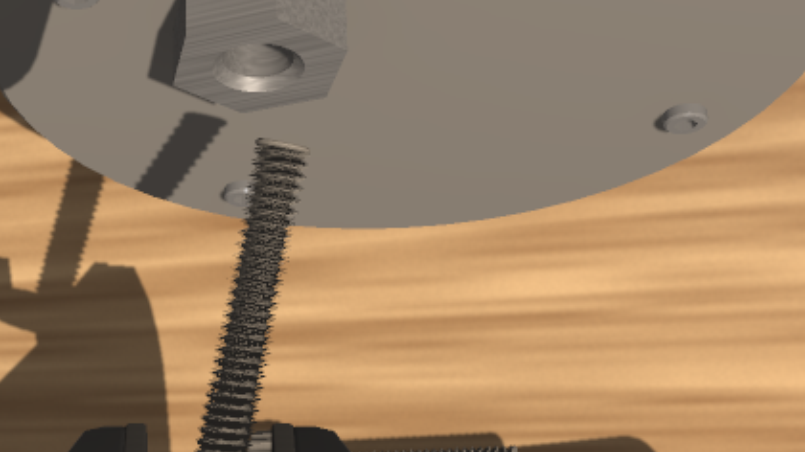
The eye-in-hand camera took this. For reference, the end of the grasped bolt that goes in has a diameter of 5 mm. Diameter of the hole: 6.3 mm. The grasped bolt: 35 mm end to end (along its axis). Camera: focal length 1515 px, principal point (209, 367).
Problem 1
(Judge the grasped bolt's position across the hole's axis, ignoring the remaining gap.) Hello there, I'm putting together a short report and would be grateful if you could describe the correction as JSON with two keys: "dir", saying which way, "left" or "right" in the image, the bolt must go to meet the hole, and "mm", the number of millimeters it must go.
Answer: {"dir": "left", "mm": 2}
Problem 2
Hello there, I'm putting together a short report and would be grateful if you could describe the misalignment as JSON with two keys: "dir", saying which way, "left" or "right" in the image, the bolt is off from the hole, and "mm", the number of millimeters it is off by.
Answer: {"dir": "right", "mm": 2}
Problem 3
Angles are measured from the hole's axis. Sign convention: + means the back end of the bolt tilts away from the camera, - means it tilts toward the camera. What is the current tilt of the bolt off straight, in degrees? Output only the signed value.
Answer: +23
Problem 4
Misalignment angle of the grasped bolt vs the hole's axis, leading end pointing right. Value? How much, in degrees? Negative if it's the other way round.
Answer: +12
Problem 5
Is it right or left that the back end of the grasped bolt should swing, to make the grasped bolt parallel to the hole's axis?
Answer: Right
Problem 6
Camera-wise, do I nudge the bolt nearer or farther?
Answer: farther
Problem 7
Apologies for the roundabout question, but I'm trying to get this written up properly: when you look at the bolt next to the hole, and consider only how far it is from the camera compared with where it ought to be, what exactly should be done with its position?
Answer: Move it farther from the camera
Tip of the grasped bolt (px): (283, 143)
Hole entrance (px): (258, 68)
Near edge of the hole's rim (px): (257, 49)
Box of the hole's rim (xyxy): [222, 49, 293, 86]
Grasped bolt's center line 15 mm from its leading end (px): (249, 317)
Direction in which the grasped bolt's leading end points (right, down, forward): [0.19, -0.98, -0.06]
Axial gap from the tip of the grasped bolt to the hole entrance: 8 mm
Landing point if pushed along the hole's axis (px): (282, 58)
